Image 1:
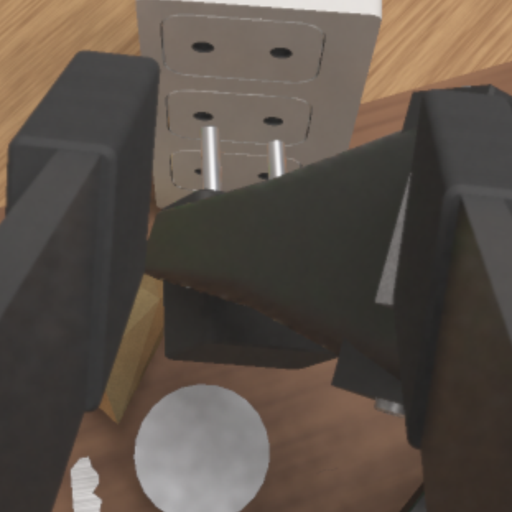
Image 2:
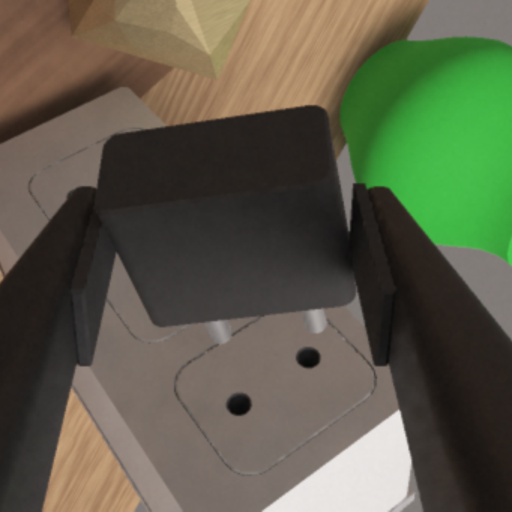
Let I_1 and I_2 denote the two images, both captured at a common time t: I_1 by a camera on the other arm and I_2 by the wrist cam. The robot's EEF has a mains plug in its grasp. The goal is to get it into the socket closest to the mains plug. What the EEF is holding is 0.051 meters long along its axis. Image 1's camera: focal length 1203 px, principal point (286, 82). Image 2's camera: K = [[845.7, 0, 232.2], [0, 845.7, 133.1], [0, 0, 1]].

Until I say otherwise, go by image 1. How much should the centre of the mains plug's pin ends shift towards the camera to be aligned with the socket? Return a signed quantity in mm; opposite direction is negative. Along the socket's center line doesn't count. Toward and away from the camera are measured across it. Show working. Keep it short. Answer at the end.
Image 1: tip at (243, 135), socket at (242, 50)
Image 2: tip at (268, 330), socket at (274, 380)
Let g be the gap along the axis, d the offset away from image 1's camera, and s the offset to the right in image 1
s ≈ 1.8 mm
In image 1 it looks 19.6 mm out along the axis: 0.88 g + 0.47 d = 19.6
In image 2 it looks -0.3 mm across the axis (right is positive): -0.53 d - 0.85 s = -0.3
Solving: g = 23.5 mm, d = -2.3 mm
So: -2.3

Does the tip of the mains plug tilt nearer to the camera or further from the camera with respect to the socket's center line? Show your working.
If it were straight, the mains plug would be seen about 66° from end-on
It's seen about 68° from end-on
Its tail end leans 68 - 66 = 2° further from the camera, so its tip points nearer to the camera
So: nearer

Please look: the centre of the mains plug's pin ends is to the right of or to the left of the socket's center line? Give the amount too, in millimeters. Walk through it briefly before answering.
Tip at (243, 135), socket at (242, 50)
Gap along the axis ≈ 23.6 mm
Pushed straight in, it lands at (249, 46)
Its miss has a component of 7.4 px to the right
Scale that way ≈ 4.14 px/mm
Offset = 7.4 / 4.14 = 1.8 mm
So: right, 1.8 mm

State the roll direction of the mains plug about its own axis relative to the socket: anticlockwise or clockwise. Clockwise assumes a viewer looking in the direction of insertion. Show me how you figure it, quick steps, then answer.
Across its tip, its midline runs from (201, 126) to (282, 143)
Matched to the socket, that would run from (193, 137) to (292, 133)
So it's rolled about 35° clockwise
So: clockwise

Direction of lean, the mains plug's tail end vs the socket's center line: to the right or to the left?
right

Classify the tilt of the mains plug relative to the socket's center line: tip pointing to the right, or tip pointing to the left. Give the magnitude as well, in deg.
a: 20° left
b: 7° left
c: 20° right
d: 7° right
b

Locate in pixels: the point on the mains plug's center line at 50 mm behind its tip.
(255, 351)

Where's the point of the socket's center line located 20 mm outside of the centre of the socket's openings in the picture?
(236, 125)

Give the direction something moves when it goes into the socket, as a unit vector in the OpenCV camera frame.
[0.05, -0.89, 0.45]

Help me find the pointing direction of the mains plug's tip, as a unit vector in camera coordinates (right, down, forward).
[-0.07, -0.91, 0.41]

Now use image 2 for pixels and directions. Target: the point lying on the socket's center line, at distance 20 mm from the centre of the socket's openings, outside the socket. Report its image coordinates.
(269, 328)

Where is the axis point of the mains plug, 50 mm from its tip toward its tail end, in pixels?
(213, 161)

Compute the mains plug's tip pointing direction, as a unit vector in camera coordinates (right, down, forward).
[0.20, 0.70, 0.69]

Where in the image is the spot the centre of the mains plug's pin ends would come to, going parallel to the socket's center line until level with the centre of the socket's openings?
(273, 392)

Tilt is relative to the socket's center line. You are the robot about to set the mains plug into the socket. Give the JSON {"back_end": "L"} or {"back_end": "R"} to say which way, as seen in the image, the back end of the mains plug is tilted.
{"back_end": "L"}
